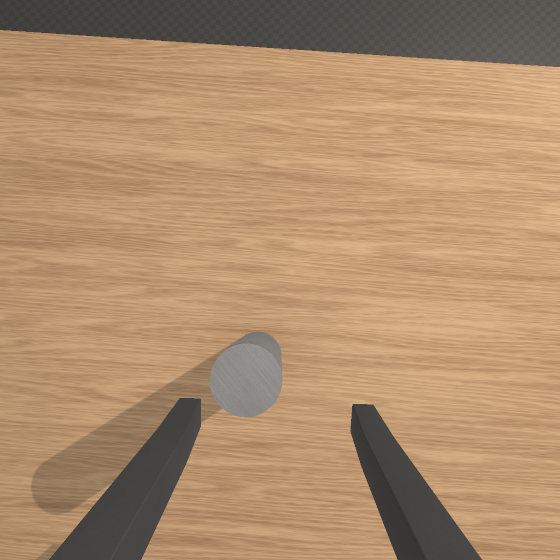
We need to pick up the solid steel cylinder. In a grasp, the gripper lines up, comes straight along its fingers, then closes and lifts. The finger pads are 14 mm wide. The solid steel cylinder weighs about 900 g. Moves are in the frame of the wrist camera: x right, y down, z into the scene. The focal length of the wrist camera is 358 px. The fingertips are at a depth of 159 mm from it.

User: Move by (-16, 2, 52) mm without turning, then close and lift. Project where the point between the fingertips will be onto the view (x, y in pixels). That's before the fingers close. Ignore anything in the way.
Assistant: (249, 385)

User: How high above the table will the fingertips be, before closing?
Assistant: 78 mm

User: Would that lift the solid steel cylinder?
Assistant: Yes

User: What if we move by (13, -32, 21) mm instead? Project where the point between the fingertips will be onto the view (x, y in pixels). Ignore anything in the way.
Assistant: (302, 336)

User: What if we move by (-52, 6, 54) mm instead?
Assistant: (189, 390)

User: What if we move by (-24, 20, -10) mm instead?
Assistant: (217, 472)

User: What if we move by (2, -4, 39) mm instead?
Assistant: (279, 381)
